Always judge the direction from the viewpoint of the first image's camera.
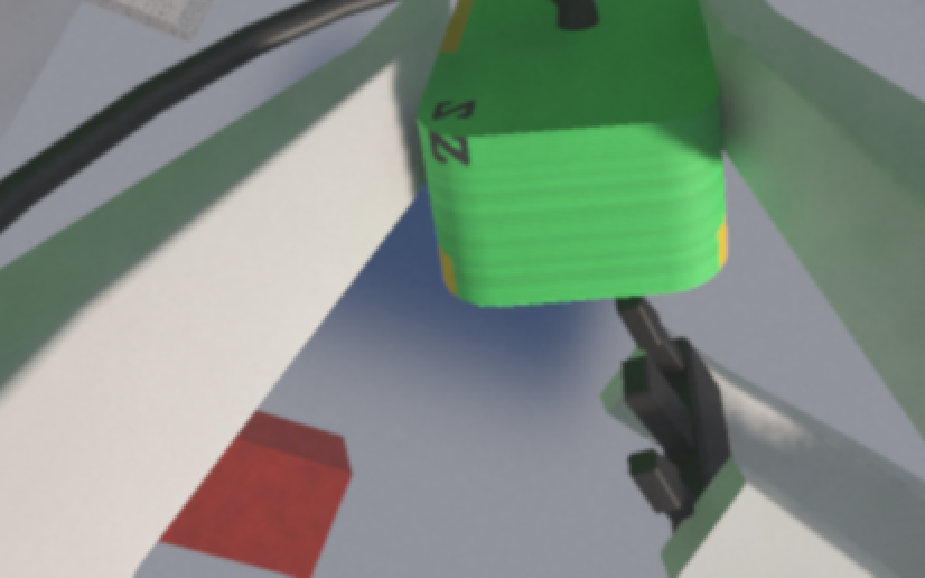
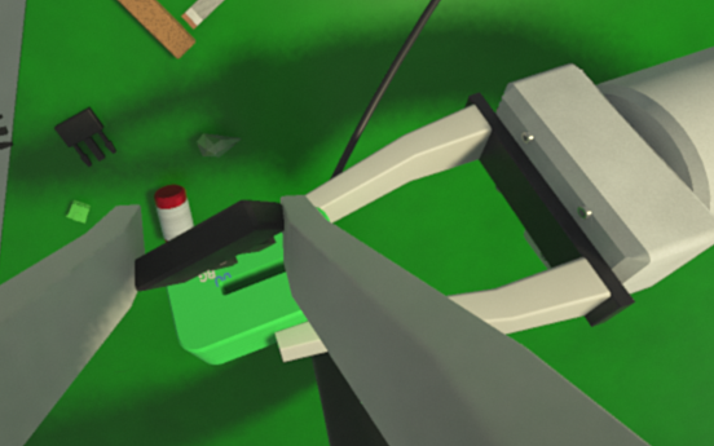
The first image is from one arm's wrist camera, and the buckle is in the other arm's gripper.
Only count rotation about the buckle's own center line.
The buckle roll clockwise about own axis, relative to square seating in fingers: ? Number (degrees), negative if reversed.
22
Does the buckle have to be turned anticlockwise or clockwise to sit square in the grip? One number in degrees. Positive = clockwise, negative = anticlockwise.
-22
